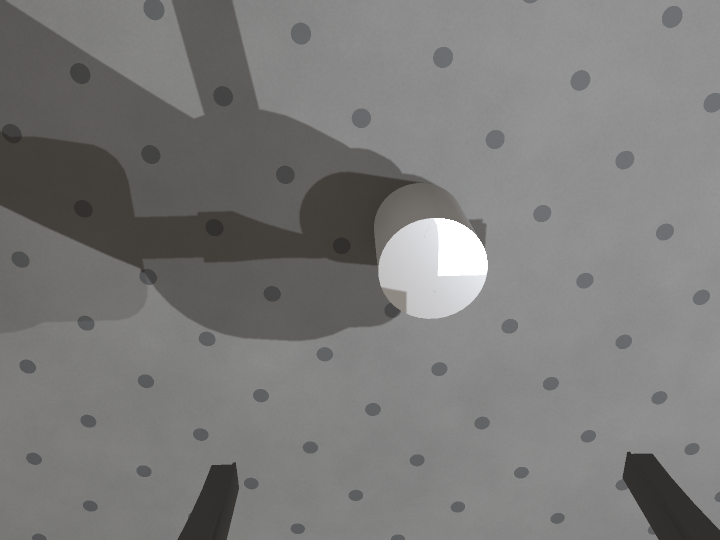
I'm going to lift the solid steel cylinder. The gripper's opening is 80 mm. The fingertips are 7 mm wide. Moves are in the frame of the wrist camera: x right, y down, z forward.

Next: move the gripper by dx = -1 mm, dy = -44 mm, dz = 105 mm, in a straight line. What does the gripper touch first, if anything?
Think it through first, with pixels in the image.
Path of the gripper's tip: (431, 469) to (395, 262)
Height above the table: 106 mm to -8 mm
After 106 mm, a finger hits the table at (505, 259).
Answer: The table
